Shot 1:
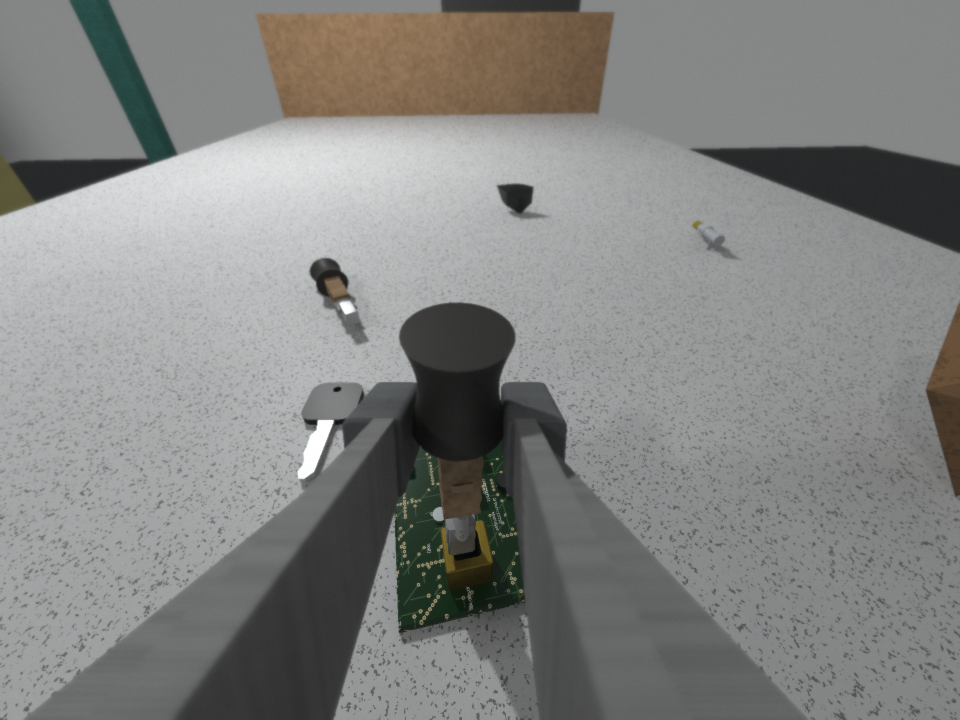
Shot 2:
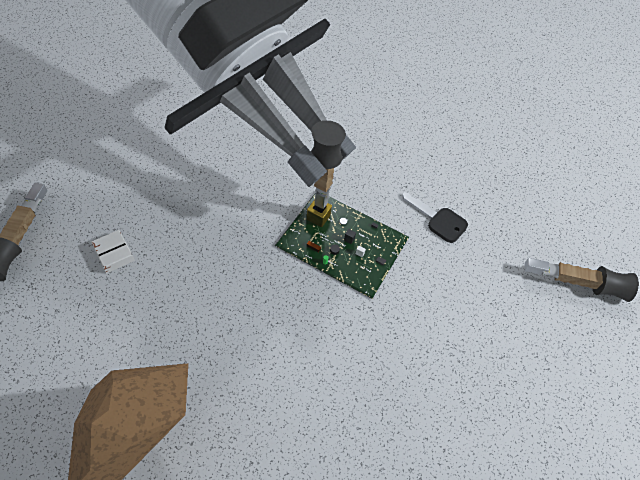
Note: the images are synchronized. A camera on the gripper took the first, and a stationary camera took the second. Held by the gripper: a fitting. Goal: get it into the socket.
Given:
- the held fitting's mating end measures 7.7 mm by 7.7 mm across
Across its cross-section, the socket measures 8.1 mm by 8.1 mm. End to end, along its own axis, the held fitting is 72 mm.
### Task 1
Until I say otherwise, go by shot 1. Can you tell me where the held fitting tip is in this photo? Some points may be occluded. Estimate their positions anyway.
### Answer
[459, 540]
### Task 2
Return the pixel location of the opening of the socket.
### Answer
[465, 544]
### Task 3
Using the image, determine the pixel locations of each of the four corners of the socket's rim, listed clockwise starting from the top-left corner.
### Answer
[450, 534], [476, 528], [482, 555], [454, 561]
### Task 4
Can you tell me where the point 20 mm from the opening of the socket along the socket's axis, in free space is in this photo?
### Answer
[463, 507]
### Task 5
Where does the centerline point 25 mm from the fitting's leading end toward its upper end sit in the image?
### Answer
[459, 491]
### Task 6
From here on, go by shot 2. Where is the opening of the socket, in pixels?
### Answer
[319, 207]
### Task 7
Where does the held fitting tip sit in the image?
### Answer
[321, 203]
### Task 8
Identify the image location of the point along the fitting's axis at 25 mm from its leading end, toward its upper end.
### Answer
[323, 181]
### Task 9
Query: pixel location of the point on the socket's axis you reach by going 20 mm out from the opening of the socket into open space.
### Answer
[321, 189]
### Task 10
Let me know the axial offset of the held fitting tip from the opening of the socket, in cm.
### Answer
0.3 cm
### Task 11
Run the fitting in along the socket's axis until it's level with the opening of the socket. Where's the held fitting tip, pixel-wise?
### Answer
[320, 205]
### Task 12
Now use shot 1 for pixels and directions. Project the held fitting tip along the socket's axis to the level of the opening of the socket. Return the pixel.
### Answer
[460, 545]
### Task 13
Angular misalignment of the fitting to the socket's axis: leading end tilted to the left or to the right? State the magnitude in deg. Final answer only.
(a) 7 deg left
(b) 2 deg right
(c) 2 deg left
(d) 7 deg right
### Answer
c
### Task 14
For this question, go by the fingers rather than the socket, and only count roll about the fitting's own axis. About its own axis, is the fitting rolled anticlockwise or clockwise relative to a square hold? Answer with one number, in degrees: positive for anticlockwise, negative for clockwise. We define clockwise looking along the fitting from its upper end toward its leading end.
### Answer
+11
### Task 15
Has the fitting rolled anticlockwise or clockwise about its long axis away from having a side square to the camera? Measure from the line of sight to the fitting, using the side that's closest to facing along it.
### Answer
Anticlockwise
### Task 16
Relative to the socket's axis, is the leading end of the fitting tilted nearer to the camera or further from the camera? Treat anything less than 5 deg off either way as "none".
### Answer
none
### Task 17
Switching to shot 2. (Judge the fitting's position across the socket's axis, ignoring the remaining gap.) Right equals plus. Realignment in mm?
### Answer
-1 mm
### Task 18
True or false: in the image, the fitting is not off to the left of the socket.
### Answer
True
